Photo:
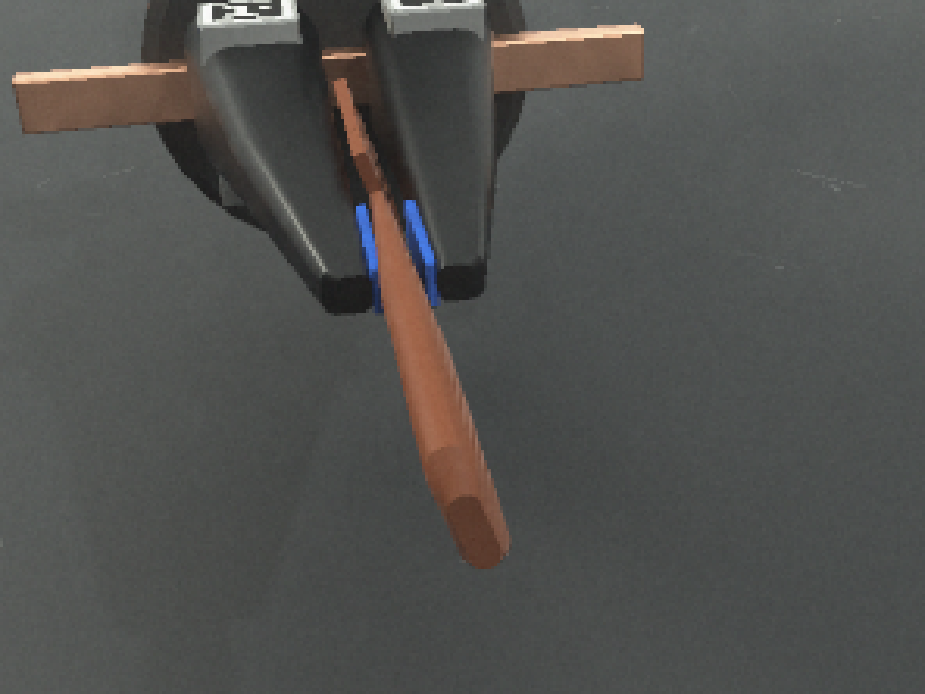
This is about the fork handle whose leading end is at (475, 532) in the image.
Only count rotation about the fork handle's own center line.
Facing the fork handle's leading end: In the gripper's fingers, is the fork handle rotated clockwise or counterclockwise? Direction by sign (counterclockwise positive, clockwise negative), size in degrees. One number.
+17

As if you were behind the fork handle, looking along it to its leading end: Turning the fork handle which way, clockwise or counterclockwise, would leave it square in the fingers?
Counterclockwise
